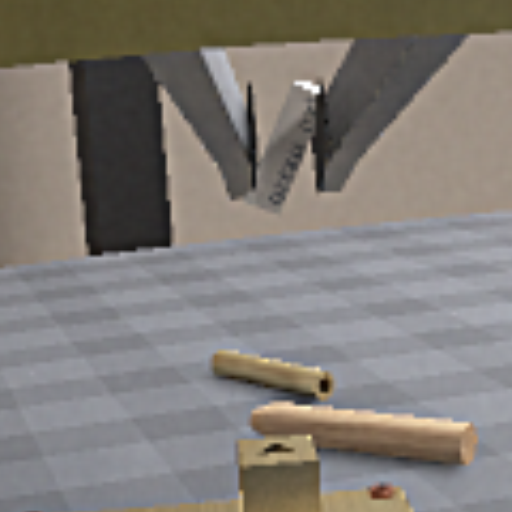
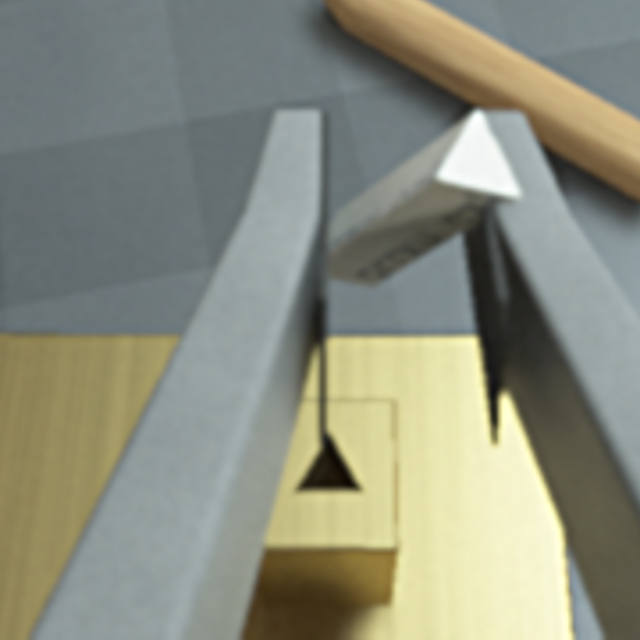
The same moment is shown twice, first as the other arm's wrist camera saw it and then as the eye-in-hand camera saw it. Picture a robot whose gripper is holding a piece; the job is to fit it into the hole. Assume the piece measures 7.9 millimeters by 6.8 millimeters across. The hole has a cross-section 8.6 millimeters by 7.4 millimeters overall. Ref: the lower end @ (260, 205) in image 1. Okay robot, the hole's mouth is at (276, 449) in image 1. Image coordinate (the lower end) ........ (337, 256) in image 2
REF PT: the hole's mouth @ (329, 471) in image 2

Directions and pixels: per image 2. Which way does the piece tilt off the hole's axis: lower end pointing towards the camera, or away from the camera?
Away
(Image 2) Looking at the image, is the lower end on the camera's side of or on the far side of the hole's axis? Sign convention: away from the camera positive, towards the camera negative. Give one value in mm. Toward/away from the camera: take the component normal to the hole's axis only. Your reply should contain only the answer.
0.0
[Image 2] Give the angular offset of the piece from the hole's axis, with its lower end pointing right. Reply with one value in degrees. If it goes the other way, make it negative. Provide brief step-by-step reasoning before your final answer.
Lower end at (337, 256)
20 mm back along its center line: (438, 188)
If it were straight, that would be at (340, 143)
The difference has a component of 99.3 px right
At about 11.53 px/mm, that's 99.3 / 11.53 = 8.6 mm
Its tail end leans asin(8.6 / 20) = 25° that way, so its lower end points left
Answer: -25
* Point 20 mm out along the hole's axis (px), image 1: (270, 359)
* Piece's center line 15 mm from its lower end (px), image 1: (287, 140)
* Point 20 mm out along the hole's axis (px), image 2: (331, 401)
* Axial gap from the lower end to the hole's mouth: 52.8 mm
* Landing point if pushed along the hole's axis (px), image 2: (330, 471)
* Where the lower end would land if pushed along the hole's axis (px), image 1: (277, 449)
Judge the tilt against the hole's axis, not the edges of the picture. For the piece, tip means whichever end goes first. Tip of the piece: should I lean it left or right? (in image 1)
Right.
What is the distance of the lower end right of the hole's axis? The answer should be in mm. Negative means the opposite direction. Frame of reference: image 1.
0.2
